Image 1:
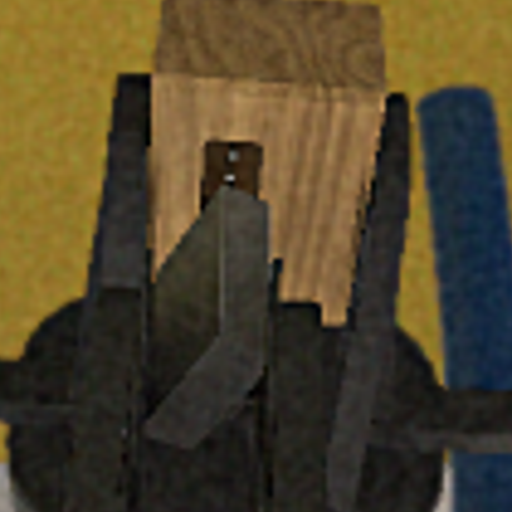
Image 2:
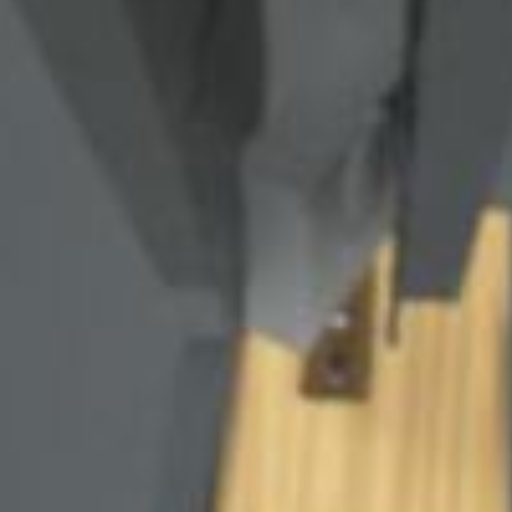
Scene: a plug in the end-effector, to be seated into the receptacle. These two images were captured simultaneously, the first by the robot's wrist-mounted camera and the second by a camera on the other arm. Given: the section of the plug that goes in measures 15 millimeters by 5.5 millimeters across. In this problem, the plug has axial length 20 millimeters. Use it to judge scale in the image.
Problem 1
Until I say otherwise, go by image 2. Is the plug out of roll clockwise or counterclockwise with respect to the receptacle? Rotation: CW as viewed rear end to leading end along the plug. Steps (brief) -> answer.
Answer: Across its leading end, its midline runs from [292, 266] to [350, 294]
Matched to the receptacle, that would run from [287, 278] to [354, 282]
So it's rolled about 25° clockwise
=> Clockwise

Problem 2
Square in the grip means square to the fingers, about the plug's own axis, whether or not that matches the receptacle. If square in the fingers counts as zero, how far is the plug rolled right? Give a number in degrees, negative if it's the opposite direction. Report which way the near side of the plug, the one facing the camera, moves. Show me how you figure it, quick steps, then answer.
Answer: Across its leading end, its midline runs from [292, 266] to [350, 294]
Square in the fingers, that would run from [287, 278] to [354, 282]
So it's rolled about 25° left
=> -25
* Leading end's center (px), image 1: [211, 237]
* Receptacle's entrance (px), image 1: [229, 197]
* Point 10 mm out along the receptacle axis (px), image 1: [225, 266]
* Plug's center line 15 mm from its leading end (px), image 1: [206, 351]
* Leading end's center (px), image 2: [320, 280]
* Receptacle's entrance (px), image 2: [339, 324]
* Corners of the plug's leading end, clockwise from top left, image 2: [336, 206], [393, 232], [304, 360], [244, 331]
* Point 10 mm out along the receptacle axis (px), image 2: [341, 251]
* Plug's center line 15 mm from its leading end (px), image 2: [325, 157]
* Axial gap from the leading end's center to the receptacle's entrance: 6.1 mm
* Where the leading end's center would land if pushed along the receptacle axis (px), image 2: [320, 324]
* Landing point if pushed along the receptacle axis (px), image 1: [213, 196]
